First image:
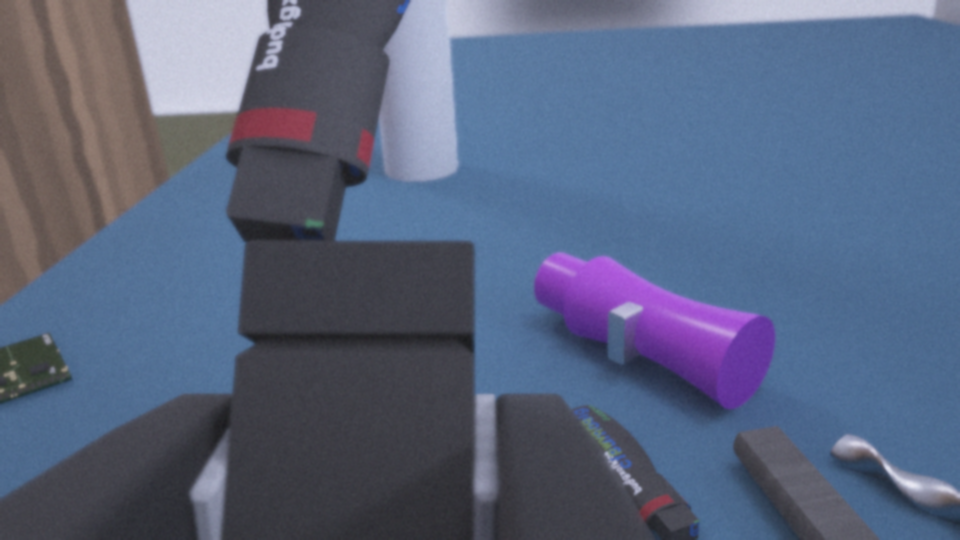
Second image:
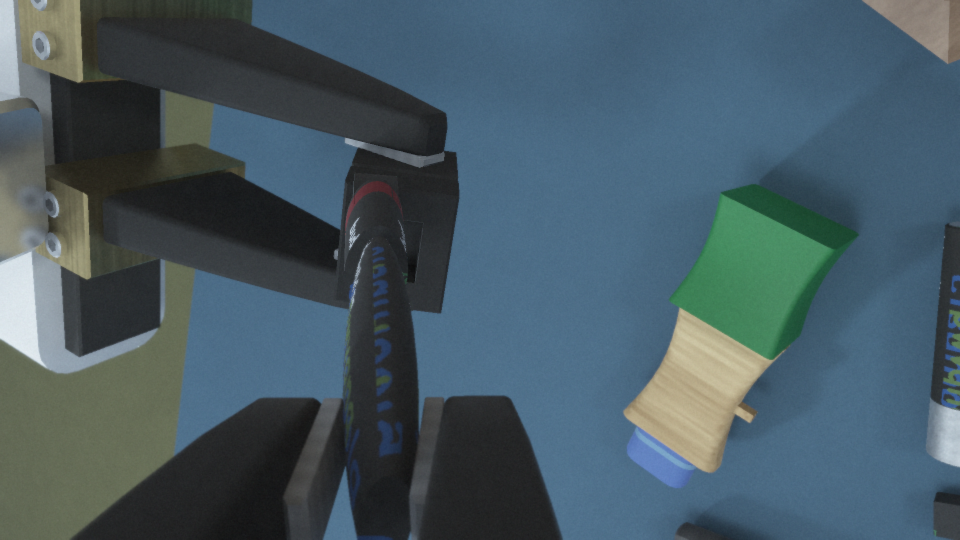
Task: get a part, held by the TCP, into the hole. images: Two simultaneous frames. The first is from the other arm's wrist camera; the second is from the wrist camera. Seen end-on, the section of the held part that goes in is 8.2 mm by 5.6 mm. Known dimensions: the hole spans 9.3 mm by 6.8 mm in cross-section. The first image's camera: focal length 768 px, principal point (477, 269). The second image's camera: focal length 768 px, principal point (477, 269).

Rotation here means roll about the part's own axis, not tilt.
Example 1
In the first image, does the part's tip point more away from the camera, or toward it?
toward
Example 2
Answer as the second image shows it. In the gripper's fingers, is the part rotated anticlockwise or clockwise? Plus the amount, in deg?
10° clockwise
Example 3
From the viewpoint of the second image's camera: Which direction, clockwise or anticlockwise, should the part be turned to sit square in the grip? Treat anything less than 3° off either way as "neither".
anticlockwise
